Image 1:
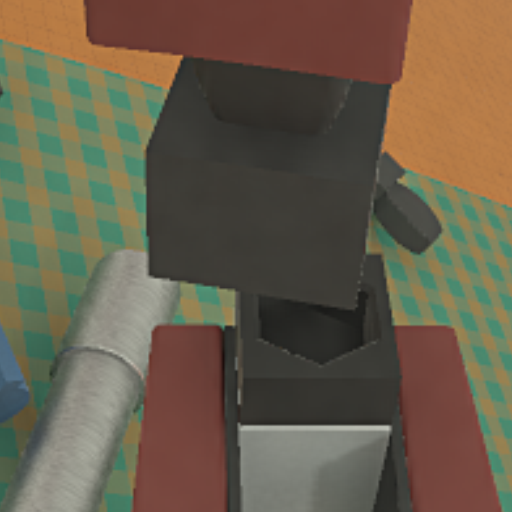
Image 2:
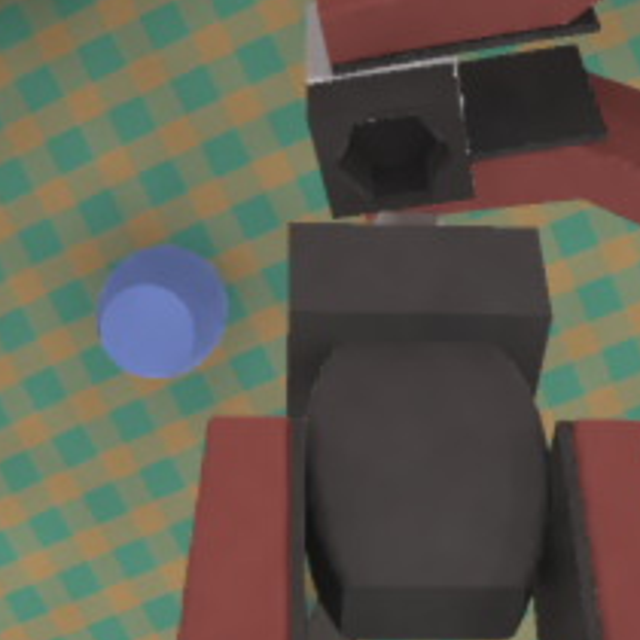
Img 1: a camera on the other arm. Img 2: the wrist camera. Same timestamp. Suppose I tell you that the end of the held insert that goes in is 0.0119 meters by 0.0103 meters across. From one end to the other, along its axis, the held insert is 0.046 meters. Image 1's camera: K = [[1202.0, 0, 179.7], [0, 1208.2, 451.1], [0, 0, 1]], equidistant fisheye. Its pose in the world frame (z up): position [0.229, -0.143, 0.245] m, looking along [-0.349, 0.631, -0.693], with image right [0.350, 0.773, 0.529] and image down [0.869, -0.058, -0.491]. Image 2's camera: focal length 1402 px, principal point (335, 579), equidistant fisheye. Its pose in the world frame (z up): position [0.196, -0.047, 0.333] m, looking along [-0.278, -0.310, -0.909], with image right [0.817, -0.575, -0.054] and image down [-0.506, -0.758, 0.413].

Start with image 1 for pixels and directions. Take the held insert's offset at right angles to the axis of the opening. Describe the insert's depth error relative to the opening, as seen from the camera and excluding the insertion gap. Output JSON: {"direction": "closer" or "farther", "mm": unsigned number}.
{"direction": "closer", "mm": 0.7}

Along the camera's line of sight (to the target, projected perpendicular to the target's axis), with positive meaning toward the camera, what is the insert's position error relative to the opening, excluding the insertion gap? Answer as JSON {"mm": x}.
{"mm": 0.7}

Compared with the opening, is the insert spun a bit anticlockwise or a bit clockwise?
clockwise

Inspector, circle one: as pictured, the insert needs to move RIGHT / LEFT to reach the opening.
Right

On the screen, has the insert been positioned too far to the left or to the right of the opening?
It has been positioned too far to the left.

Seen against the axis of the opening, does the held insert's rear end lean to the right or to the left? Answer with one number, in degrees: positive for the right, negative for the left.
0.0

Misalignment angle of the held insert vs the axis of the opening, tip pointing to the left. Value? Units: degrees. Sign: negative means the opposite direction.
0.0
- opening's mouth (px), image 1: (316, 311)
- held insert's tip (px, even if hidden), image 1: (273, 241)
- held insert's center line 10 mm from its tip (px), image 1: (279, 152)
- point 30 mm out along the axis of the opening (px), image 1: (347, 41)
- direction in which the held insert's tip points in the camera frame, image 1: [0.00, 0.61, 0.80]
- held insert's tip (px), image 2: (405, 245)
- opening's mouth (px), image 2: (393, 160)
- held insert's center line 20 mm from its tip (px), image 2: (415, 385)
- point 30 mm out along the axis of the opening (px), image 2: (408, 361)
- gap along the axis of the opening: 9.0 mm
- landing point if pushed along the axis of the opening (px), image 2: (400, 191)
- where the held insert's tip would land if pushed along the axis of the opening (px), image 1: (267, 312)

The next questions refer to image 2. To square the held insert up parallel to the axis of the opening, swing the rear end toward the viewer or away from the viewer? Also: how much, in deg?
0.0°

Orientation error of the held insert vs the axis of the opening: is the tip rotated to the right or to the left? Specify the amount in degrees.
0.0°
